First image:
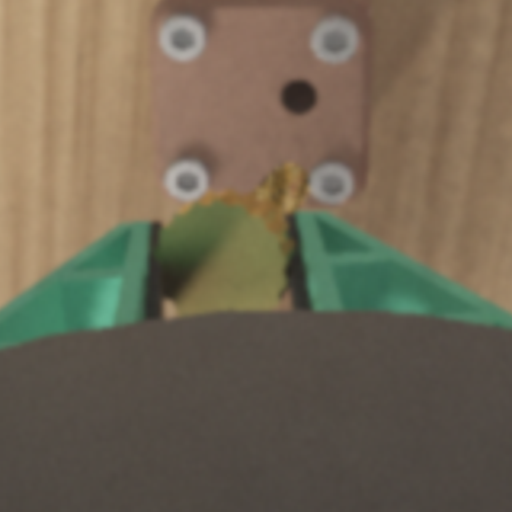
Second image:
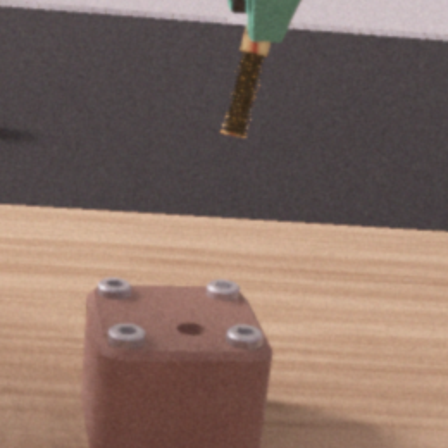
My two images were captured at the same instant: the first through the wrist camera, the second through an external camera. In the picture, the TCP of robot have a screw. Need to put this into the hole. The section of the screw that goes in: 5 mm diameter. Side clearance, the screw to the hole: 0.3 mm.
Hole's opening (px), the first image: (298,97)
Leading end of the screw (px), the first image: (290,183)
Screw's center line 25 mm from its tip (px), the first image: (230,253)
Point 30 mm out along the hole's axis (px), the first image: (292,186)
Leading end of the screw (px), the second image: (233,135)
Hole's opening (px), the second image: (191,329)
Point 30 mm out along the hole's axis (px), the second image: (206,178)
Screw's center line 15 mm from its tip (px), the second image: (254,50)
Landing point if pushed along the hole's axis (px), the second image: (212,329)
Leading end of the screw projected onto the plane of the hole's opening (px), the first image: (298,69)
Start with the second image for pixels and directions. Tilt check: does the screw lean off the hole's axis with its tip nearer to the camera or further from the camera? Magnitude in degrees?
Nearer, 13 degrees
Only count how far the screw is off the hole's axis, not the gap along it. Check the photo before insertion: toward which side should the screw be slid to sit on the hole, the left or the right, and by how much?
The left, 4 mm
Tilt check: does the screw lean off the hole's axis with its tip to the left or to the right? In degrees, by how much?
Left, 8 degrees
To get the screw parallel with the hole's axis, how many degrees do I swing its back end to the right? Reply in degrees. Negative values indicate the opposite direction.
-8
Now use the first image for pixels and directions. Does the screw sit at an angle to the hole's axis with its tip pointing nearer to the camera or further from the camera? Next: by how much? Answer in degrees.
Further, 10 degrees
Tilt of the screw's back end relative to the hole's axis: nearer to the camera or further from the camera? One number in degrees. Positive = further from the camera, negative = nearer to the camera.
-10
